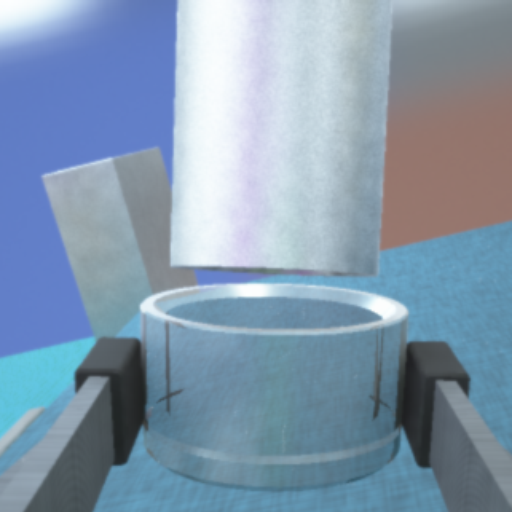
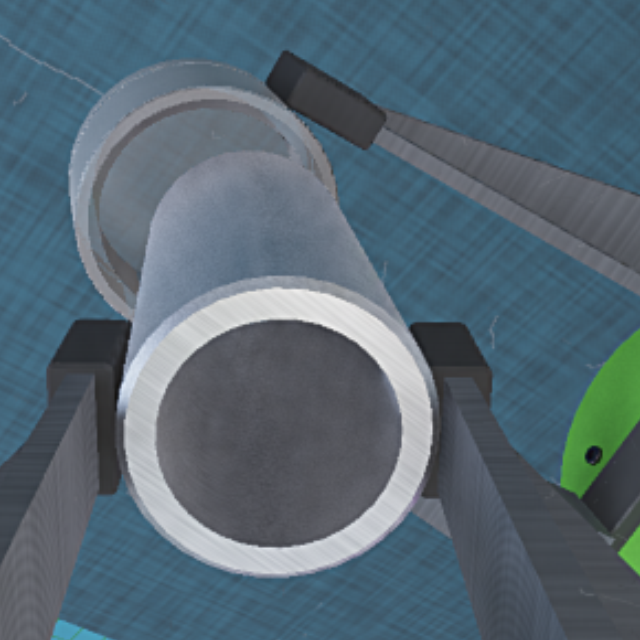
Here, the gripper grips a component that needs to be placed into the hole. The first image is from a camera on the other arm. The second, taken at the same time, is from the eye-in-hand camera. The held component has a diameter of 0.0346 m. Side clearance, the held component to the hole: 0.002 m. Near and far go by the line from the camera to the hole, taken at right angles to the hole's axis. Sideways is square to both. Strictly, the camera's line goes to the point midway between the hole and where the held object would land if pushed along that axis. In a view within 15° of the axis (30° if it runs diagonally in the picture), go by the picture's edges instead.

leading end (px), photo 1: [274, 271]
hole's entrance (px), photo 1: [275, 304]
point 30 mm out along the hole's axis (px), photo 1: [278, 127]
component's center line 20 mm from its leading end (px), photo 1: [279, 149]
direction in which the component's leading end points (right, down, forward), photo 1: [-0.04, 0.99, 0.10]
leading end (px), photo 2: [248, 251]
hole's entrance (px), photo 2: [209, 220]
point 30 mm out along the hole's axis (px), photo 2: [238, 281]
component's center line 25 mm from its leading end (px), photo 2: [254, 289]
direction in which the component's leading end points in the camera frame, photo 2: [-0.05, -0.34, 0.94]
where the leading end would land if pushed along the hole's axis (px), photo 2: [241, 238]
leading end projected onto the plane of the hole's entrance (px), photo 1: [273, 311]
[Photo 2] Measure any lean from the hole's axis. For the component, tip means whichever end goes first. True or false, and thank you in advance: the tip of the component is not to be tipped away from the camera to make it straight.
True
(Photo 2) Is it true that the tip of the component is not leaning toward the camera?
Yes
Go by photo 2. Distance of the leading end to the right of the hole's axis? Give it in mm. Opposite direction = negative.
3.6
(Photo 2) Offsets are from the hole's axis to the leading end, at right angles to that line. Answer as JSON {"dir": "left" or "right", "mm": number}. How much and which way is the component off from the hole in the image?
{"dir": "right", "mm": 3.6}
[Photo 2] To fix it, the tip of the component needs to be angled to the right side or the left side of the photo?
It needs to be angled to the left side.
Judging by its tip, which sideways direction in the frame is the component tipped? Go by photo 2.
Right
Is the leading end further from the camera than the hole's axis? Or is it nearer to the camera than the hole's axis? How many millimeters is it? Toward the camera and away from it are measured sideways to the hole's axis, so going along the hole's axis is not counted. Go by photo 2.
5.7 mm further
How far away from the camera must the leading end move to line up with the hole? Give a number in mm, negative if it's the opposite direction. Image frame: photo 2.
-5.7
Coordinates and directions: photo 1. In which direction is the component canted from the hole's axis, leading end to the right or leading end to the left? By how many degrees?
1° left
